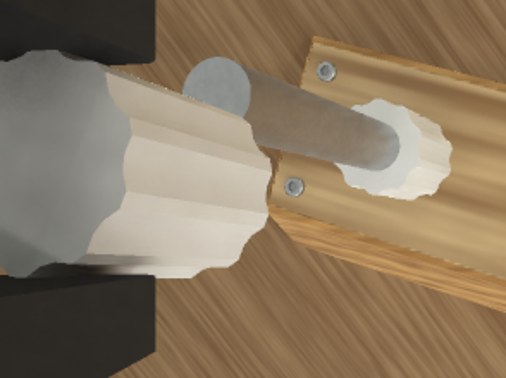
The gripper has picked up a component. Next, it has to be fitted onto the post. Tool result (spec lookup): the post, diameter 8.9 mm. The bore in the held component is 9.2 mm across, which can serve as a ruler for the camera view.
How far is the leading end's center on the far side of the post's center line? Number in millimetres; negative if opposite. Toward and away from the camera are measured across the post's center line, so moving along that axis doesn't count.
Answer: -8
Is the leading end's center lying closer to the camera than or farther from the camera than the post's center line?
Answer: closer
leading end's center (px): (193, 189)
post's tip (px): (216, 95)
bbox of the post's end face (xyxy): [182, 57, 250, 133]
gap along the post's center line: 11 mm
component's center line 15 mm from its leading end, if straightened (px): (66, 176)
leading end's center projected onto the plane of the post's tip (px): (255, 196)
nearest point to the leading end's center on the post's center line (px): (149, 74)
